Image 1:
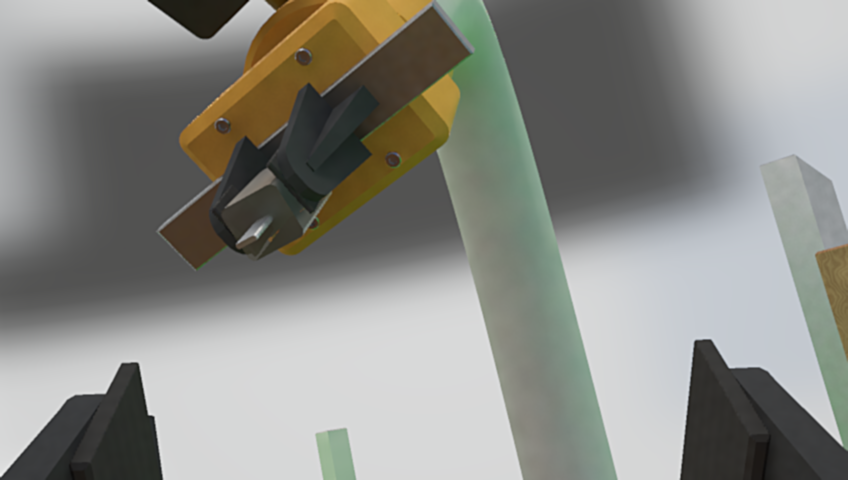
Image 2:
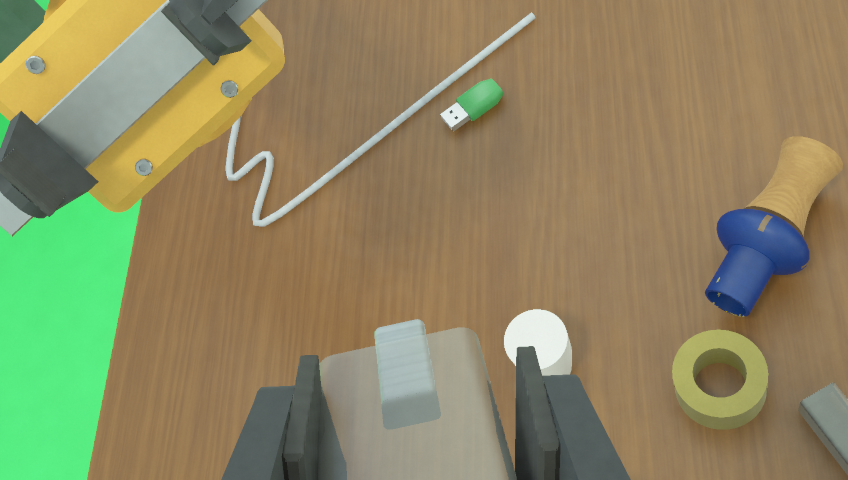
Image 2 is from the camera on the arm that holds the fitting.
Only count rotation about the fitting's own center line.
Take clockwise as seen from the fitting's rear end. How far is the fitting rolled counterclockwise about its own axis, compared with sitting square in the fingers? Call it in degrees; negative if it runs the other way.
9
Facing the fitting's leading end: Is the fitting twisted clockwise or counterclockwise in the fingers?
clockwise
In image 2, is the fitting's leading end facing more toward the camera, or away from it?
away
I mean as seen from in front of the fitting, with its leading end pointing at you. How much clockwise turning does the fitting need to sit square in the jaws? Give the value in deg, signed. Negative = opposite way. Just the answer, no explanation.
-9
